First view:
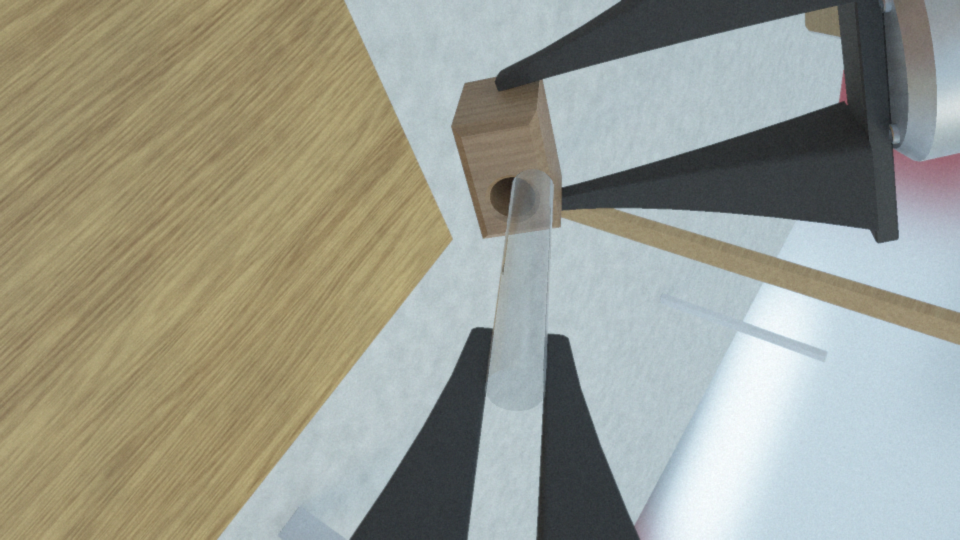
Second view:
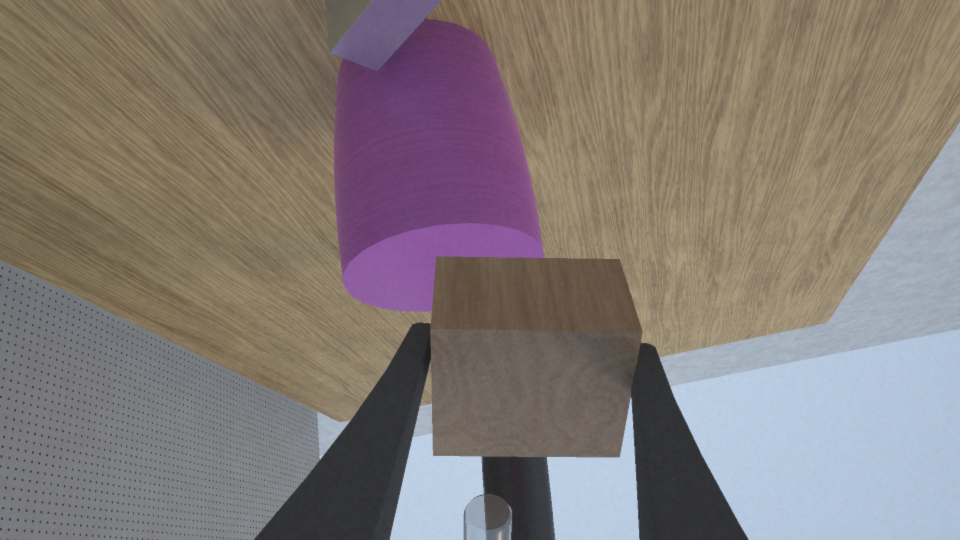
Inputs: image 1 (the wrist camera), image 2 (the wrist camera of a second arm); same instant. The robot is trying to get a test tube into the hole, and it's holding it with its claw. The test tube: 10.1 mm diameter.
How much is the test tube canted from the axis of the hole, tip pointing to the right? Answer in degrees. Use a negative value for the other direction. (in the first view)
0
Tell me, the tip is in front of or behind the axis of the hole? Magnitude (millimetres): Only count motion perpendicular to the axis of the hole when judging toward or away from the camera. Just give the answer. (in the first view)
14.1 mm in front
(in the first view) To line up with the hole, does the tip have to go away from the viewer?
yes
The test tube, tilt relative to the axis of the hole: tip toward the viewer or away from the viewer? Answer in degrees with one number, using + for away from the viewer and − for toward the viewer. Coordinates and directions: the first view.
-1
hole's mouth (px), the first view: [512, 199]
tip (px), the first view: [532, 185]
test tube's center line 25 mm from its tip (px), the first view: [527, 242]
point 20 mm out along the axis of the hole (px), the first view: [507, 239]
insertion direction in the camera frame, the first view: [0.10, -0.58, 0.81]
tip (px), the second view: [488, 511]
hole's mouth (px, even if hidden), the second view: [548, 424]
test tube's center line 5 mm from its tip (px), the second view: [487, 526]
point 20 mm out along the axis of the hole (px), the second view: [541, 489]
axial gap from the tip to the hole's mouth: 16.5 mm
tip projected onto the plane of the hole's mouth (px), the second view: [490, 456]
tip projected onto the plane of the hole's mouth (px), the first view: [535, 155]
